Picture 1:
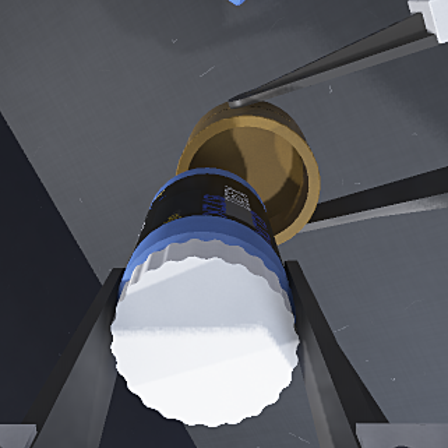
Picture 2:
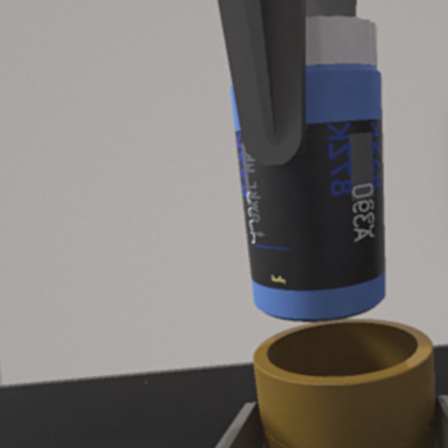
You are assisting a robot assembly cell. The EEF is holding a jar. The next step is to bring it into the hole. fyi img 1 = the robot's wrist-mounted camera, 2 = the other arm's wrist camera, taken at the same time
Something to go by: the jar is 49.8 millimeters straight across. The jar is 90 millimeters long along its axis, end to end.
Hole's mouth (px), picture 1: [246, 185]
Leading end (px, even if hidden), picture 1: [207, 224]
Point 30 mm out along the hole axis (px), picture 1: [246, 210]
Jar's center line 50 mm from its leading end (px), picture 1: [205, 275]
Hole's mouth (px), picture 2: [341, 345]
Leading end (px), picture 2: [319, 299]
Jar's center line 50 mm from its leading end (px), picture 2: [310, 164]
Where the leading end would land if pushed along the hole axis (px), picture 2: [322, 328]
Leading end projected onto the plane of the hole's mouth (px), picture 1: [208, 214]
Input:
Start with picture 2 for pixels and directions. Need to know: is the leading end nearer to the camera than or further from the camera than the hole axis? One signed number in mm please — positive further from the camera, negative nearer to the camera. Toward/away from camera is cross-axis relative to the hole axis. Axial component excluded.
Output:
20.1
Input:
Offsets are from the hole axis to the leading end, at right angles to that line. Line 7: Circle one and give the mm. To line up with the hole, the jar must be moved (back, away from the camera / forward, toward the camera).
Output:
Forward, toward the camera, 20.1 mm
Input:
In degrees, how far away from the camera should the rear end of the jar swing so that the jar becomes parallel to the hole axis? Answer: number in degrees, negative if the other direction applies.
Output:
4
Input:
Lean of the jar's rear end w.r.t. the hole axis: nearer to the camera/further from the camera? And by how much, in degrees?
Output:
Nearer, 4°
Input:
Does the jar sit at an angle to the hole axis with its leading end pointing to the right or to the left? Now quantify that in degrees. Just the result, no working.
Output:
Left, 1°
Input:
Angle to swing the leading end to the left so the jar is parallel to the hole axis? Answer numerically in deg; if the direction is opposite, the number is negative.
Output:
-1
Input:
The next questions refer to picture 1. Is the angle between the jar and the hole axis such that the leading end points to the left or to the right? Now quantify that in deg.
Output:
Left, 3°
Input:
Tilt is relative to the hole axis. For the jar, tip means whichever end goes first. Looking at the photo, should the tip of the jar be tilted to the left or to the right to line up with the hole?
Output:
To the right.
